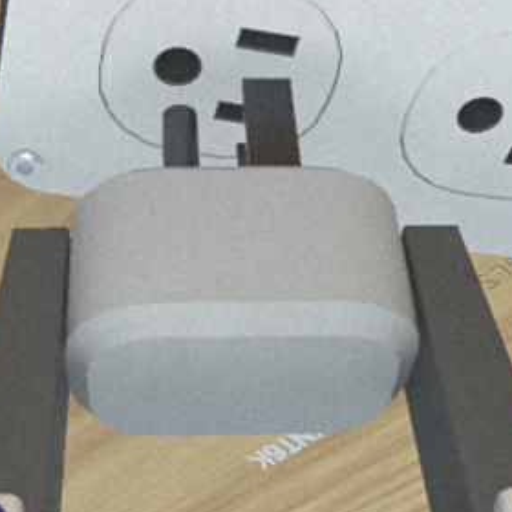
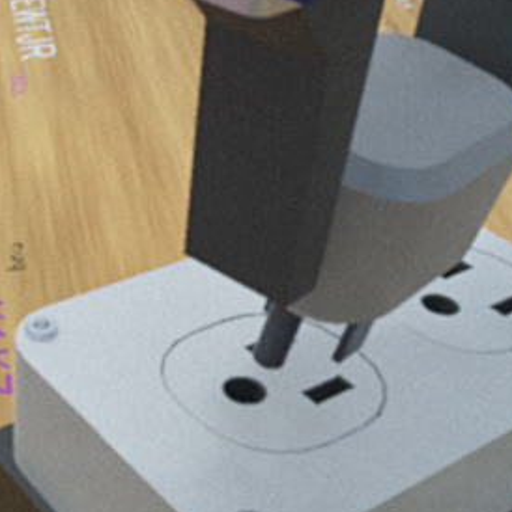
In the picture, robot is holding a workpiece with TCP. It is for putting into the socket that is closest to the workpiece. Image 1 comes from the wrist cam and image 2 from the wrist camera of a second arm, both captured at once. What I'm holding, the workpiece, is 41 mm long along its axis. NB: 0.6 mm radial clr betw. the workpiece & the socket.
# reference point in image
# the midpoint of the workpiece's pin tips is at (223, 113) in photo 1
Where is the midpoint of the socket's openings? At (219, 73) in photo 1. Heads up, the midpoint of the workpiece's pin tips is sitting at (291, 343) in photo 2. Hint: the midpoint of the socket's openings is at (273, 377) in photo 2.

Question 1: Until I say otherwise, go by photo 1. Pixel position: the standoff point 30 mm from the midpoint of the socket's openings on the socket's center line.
(231, 228)

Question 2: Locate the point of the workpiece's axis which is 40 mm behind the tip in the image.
(241, 384)

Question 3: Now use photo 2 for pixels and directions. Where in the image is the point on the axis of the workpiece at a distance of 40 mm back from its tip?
(396, 98)

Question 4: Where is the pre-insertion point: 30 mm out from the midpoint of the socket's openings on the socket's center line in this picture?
(313, 199)

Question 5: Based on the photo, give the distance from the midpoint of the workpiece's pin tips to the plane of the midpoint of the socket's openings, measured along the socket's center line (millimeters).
7 mm

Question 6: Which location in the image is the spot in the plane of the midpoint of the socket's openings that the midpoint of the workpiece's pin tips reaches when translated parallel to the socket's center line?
(282, 380)

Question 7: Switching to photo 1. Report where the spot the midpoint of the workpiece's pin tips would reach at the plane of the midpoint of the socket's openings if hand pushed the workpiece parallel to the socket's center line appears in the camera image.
(221, 81)

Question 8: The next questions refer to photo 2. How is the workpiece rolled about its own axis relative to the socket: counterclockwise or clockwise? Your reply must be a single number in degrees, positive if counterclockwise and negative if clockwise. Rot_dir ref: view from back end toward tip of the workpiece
11.4

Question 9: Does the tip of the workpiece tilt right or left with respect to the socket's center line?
Left

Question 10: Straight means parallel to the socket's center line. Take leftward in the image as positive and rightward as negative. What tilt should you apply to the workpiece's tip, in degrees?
-7.8°

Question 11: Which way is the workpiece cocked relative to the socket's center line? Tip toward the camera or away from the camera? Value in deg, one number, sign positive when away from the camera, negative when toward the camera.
3.8

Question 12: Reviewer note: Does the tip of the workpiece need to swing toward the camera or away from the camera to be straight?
The tip needs to swing 3.8° toward the camera.

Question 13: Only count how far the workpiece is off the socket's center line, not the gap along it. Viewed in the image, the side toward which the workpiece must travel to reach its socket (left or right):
Left

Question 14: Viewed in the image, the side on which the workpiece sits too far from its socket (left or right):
Right
